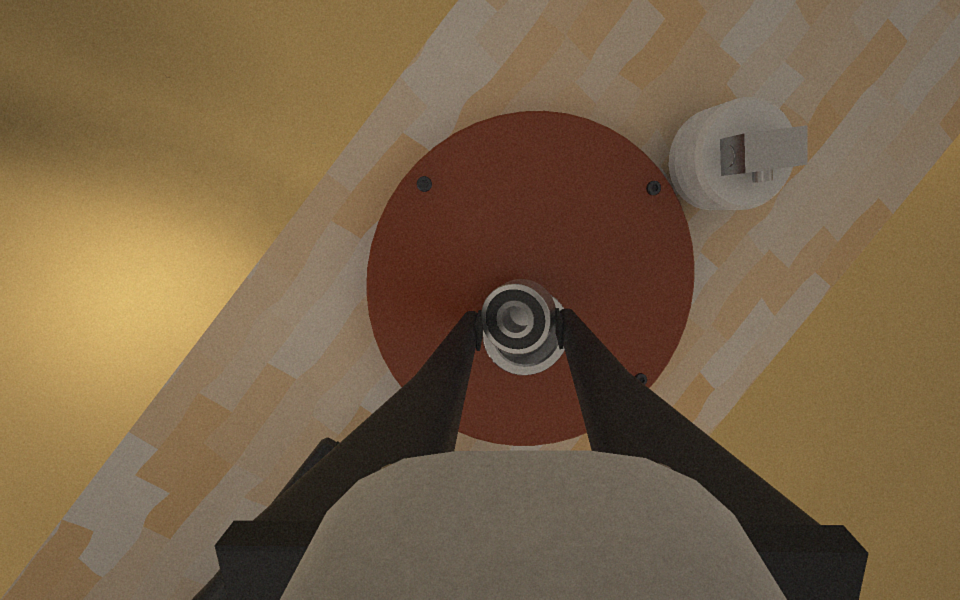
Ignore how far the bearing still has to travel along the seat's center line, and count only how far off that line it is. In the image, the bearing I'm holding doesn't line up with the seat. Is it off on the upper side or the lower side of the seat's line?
upper

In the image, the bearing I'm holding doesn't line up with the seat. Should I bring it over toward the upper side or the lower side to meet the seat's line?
lower

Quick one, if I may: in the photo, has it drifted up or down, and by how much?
Up, 10 mm

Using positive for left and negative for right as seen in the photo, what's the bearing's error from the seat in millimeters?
+4 mm

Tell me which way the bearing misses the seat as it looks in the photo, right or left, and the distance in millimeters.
Left, 4 millimeters

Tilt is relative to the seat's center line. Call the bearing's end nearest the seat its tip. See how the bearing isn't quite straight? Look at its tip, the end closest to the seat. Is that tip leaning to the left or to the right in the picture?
Right

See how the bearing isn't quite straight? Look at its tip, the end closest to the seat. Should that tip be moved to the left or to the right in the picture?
Left

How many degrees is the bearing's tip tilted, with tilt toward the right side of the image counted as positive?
28°
